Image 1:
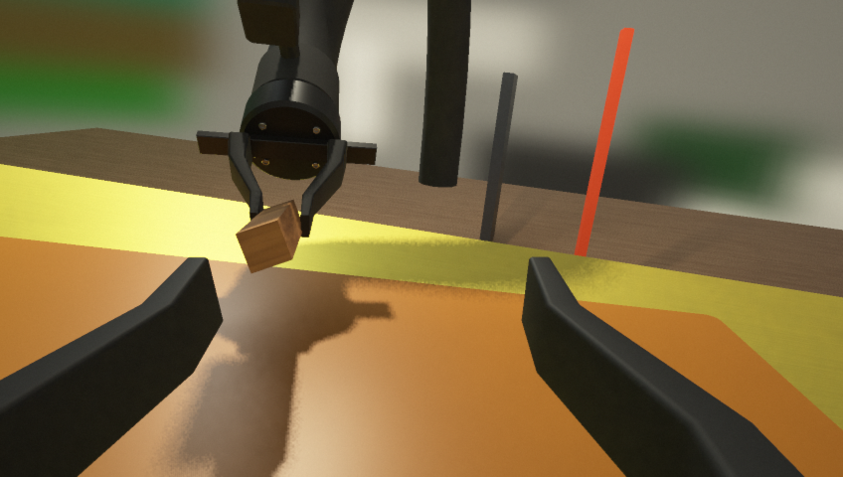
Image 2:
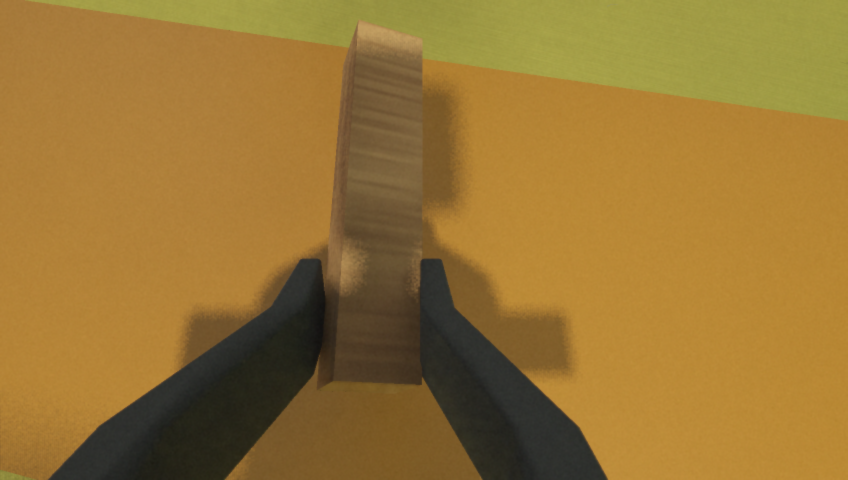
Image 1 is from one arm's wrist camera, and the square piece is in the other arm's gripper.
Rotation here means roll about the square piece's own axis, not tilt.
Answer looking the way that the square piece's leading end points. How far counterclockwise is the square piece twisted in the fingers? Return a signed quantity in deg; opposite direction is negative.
-21

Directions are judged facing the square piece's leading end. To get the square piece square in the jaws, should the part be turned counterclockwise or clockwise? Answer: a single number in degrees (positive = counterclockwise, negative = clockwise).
-21

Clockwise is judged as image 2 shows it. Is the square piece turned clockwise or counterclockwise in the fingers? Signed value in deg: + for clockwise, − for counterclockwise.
21
